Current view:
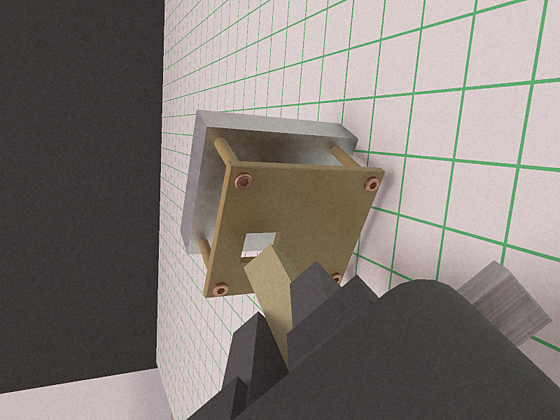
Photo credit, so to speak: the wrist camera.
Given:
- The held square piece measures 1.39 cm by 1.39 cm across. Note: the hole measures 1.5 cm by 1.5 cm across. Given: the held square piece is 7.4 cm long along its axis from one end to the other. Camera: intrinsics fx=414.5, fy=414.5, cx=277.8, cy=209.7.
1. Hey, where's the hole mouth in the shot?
(260, 247)
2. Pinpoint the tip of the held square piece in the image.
(267, 263)
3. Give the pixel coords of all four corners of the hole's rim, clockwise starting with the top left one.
(246, 233), (281, 232), (272, 261), (239, 263)
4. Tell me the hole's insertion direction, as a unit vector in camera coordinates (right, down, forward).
[-0.36, -0.55, 0.76]
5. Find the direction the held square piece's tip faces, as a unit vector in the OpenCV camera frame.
[-0.35, -0.57, 0.74]
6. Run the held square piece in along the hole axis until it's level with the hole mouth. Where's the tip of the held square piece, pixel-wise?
(258, 246)
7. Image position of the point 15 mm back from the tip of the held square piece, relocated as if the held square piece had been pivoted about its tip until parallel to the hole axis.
(282, 290)
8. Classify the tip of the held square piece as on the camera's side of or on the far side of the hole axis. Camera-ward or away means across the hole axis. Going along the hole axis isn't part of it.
Camera's side
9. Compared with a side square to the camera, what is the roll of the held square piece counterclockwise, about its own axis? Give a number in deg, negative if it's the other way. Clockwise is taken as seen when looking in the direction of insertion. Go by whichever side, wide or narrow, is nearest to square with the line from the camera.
20
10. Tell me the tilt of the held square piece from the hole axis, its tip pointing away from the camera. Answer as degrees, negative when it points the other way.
-1
